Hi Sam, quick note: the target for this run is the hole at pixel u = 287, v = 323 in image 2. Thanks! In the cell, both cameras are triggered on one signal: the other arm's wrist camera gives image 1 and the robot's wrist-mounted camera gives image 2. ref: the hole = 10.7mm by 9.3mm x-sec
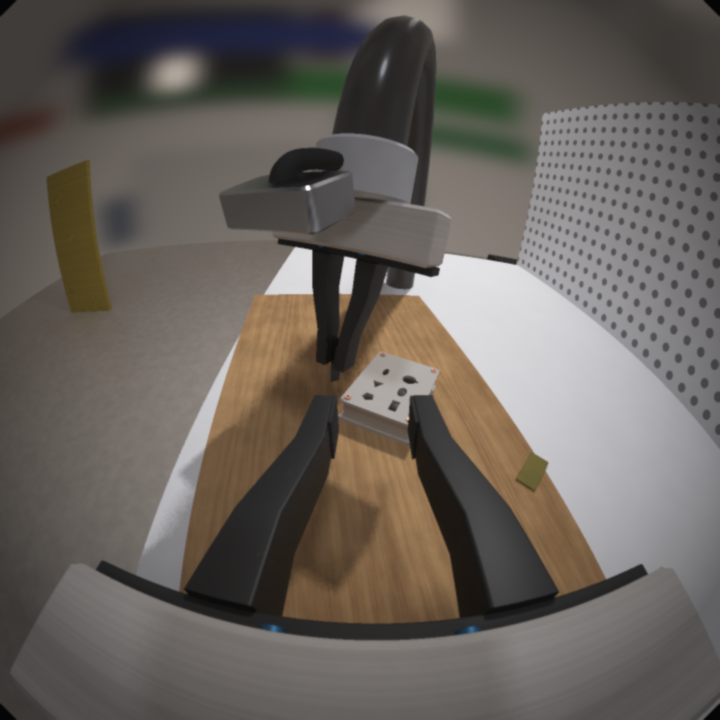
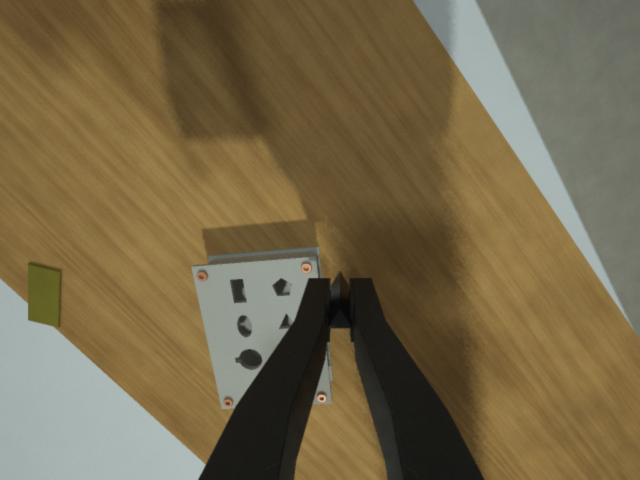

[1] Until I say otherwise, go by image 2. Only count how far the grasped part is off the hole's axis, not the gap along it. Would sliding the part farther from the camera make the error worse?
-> No

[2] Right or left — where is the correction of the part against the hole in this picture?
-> Left

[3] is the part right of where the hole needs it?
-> yes

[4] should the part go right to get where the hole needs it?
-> no
